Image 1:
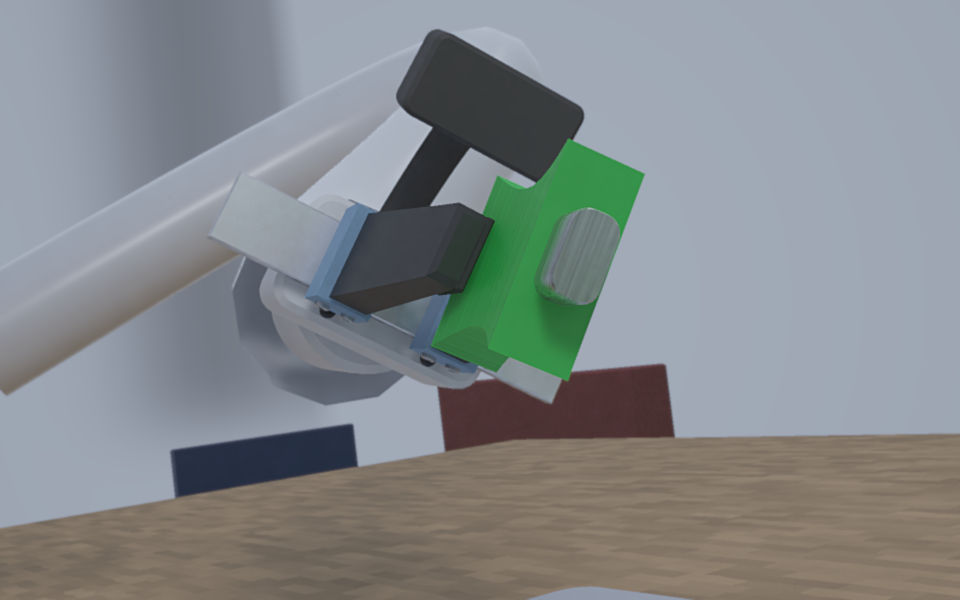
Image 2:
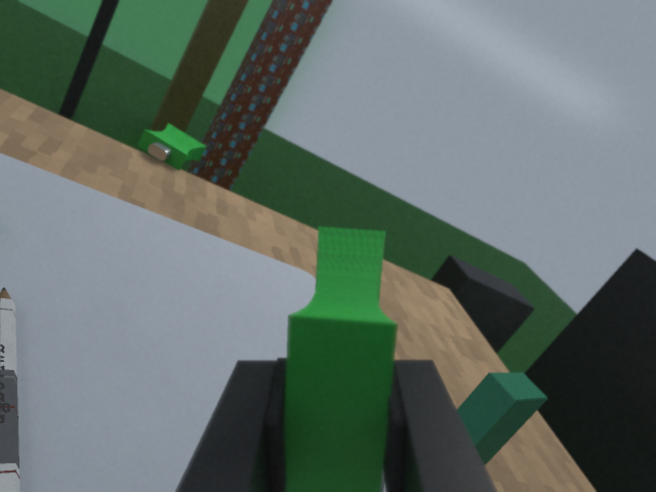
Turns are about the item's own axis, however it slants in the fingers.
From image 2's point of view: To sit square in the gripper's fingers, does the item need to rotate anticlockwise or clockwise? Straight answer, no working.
Anticlockwise
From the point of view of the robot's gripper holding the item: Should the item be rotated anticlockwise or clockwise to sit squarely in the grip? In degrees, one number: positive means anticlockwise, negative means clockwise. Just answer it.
4
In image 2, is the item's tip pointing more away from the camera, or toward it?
Away
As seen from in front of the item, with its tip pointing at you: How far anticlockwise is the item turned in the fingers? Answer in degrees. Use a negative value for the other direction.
4
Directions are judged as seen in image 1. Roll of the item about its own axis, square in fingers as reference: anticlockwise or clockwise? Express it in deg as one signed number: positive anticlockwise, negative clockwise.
4
